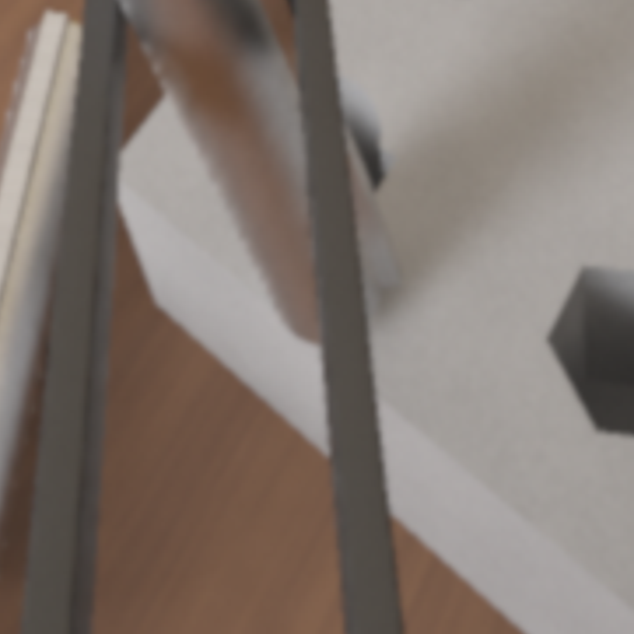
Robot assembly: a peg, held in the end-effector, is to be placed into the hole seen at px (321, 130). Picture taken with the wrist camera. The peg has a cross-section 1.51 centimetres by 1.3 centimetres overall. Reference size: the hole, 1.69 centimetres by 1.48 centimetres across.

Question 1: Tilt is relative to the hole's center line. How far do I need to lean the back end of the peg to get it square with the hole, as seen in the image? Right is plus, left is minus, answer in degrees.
6.9°

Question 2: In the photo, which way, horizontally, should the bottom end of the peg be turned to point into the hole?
Left

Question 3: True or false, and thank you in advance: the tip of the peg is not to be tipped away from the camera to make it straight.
False

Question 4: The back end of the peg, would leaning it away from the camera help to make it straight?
No

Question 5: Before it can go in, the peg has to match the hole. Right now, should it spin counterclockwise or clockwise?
clockwise

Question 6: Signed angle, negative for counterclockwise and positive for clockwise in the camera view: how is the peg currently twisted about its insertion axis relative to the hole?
-40.6°

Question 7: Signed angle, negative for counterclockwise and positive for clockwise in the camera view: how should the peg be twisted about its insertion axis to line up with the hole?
40.6°

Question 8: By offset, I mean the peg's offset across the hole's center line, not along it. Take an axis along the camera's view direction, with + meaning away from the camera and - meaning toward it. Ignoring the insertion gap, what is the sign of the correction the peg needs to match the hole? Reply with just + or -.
+
